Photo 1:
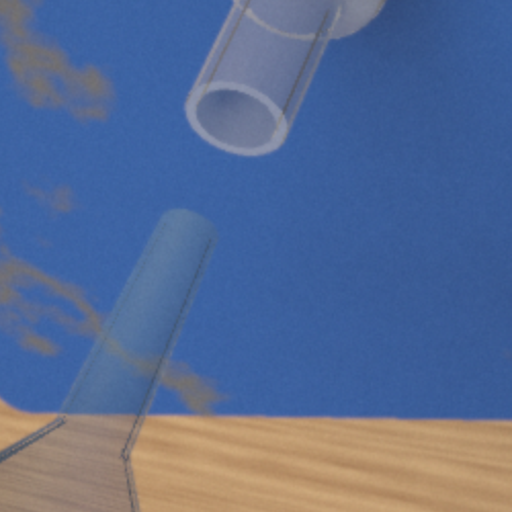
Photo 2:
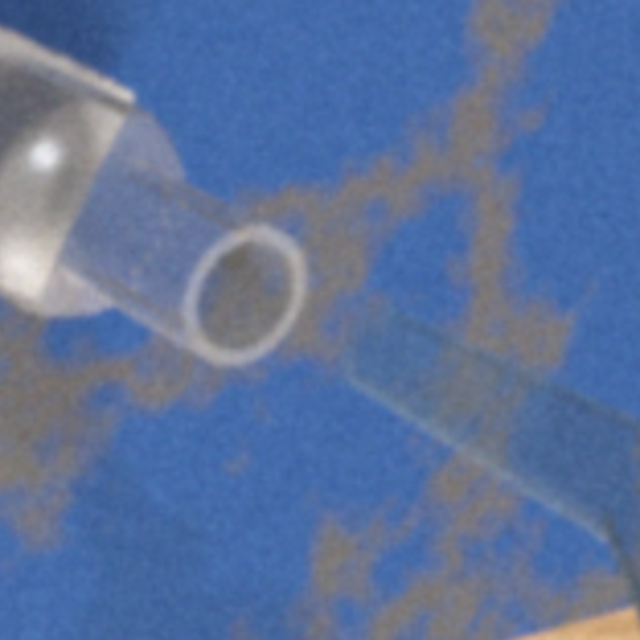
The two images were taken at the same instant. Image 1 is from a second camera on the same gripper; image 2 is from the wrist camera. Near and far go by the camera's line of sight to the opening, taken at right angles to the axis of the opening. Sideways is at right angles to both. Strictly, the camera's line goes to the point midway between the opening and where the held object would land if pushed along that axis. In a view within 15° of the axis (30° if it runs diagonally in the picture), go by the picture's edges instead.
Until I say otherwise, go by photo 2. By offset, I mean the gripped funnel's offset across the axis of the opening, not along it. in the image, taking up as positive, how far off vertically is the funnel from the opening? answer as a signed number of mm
+1.6 mm
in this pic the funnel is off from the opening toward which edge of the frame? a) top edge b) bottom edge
a
